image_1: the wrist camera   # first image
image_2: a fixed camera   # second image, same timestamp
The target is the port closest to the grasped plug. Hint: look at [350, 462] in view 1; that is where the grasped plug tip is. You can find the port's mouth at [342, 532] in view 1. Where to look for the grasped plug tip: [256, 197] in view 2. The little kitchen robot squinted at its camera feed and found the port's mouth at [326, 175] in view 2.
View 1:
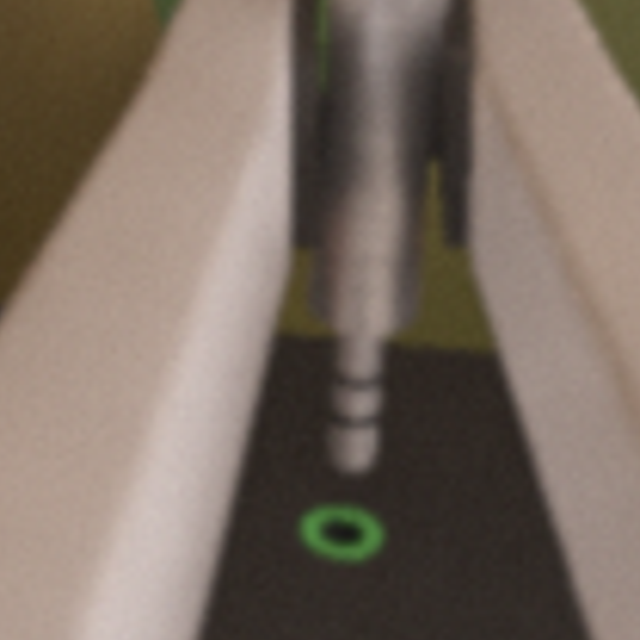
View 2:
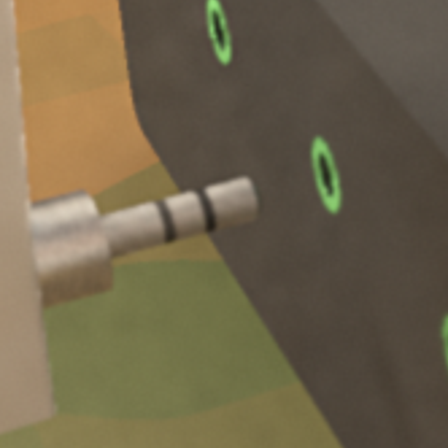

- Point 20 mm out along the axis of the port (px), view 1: [370, 313]
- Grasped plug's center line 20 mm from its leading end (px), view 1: [368, 234]
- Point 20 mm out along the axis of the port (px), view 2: [95, 228]
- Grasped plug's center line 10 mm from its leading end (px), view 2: [142, 227]
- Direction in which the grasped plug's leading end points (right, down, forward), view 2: [0.91, -0.29, 0.29]
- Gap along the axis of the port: 6.2 mm
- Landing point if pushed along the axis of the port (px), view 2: [327, 180]
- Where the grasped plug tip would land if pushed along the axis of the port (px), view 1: [341, 528]
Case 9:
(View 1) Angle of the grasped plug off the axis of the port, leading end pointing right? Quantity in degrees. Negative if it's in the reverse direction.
2
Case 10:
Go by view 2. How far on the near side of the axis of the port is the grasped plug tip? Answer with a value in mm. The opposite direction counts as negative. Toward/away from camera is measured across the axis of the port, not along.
-0.2
